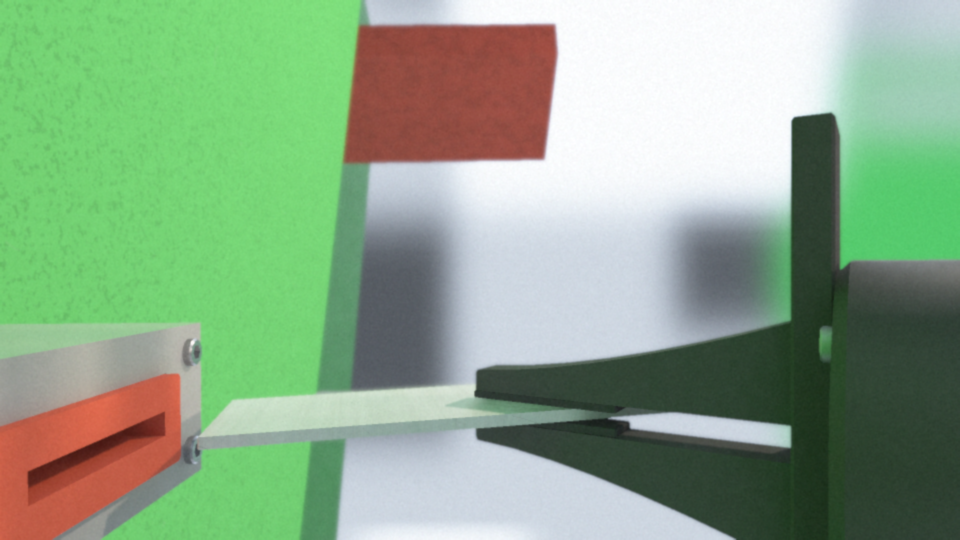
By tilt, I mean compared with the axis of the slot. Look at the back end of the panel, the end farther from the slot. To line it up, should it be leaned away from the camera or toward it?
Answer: Toward it
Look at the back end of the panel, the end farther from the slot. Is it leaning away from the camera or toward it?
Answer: Away
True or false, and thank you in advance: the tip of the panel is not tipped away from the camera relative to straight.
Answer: True
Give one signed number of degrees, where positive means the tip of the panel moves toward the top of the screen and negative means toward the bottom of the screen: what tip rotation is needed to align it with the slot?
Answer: 4
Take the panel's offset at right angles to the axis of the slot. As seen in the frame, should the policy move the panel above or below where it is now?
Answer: Below
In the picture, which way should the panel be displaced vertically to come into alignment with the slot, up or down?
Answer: Down
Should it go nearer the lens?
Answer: Yes
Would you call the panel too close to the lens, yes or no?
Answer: No
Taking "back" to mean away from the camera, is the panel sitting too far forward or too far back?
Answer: too far back
